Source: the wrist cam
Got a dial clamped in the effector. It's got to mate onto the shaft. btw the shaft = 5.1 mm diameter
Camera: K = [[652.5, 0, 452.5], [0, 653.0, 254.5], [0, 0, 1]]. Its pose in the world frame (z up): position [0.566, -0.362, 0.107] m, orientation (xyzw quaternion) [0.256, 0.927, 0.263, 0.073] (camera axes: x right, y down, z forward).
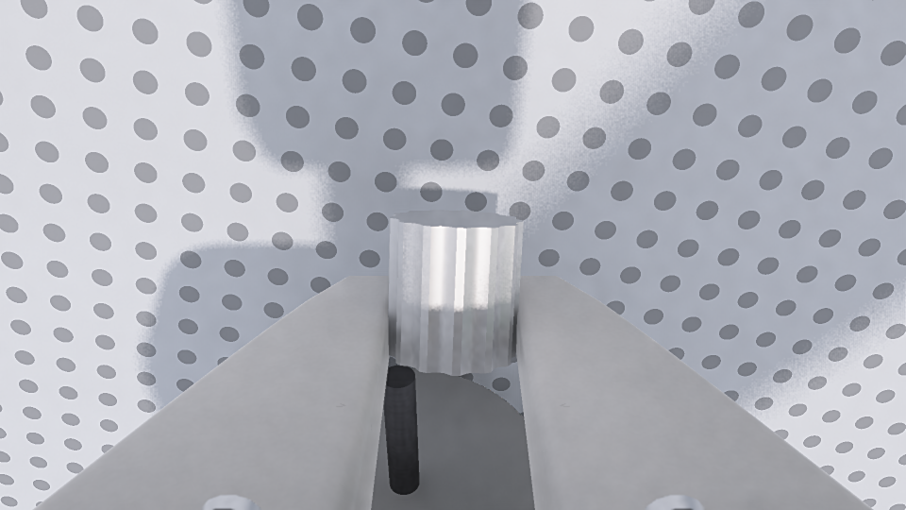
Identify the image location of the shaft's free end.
[398, 376]

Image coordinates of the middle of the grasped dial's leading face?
[451, 351]

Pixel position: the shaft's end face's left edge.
[381, 377]

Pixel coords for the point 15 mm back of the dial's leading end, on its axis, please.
[455, 254]

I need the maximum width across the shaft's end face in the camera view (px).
34

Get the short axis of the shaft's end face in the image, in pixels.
23

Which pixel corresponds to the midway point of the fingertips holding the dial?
[452, 292]

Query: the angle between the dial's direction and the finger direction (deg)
108.4

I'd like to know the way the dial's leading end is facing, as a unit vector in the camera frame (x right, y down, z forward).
[-0.04, 0.98, 0.19]

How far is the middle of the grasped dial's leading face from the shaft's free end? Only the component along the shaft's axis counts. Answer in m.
0.004 m

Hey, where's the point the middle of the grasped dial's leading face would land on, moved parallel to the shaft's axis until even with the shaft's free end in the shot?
[451, 369]

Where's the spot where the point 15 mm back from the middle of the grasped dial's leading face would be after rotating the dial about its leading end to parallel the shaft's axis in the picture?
[451, 268]

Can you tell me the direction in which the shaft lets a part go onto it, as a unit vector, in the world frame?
[0.51, 0.86, 0.00]

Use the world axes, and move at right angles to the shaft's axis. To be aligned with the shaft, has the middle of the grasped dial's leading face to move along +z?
Yes

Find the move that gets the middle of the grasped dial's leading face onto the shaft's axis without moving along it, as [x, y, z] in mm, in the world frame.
[6.9, -4.1, 1.5]

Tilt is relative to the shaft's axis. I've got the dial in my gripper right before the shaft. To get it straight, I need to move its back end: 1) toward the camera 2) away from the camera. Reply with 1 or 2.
1

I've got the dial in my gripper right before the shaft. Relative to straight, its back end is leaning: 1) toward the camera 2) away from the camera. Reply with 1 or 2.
2

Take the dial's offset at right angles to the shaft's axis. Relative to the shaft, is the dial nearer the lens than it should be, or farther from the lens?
Farther

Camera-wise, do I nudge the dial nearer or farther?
nearer

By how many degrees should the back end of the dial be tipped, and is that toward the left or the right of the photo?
3.3°, toward the left.
